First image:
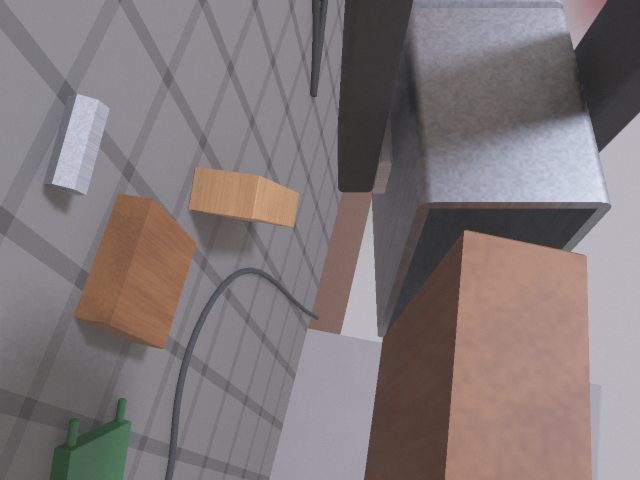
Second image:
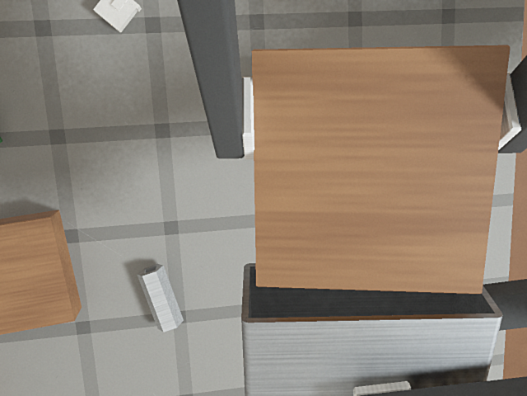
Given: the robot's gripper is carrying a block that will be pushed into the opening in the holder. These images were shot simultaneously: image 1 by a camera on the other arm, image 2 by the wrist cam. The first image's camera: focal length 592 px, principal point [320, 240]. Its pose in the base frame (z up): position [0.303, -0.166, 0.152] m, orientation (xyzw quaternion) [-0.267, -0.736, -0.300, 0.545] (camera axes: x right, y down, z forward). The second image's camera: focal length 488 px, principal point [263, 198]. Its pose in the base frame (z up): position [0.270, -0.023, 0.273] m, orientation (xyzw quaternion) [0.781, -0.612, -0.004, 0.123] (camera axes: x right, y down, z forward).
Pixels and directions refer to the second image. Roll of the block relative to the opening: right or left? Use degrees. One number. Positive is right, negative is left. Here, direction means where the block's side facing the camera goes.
-6
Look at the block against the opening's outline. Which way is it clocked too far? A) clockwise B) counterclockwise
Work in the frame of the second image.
A
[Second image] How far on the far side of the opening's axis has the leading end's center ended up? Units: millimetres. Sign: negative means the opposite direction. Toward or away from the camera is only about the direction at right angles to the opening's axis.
1
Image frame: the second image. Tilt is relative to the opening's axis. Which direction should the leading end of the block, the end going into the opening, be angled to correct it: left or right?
left
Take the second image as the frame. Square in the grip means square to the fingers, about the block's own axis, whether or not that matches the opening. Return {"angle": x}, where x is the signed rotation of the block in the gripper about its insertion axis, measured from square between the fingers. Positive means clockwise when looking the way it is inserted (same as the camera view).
{"angle": 6}
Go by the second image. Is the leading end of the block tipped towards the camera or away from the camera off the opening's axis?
towards
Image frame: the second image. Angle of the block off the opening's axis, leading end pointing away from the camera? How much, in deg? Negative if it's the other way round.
-10
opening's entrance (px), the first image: [464, 288]
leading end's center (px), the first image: [461, 304]
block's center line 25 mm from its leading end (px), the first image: [450, 447]
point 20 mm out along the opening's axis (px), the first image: [476, 398]
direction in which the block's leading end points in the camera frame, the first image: [0.17, -0.89, 0.43]
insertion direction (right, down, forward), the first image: [0.00, -0.90, 0.43]
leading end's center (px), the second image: [363, 276]
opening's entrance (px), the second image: [362, 288]
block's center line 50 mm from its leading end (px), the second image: [371, 85]
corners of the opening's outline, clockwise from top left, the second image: [249, 266], [460, 262], [495, 313], [248, 318]
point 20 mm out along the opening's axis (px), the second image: [368, 222]
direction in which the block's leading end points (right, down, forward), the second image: [0.01, 0.96, 0.27]
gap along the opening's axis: 3 mm
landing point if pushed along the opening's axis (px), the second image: [362, 285]
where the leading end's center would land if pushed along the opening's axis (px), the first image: [459, 288]
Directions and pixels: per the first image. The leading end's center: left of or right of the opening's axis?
left
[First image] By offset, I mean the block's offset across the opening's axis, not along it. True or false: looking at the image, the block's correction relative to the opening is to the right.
True
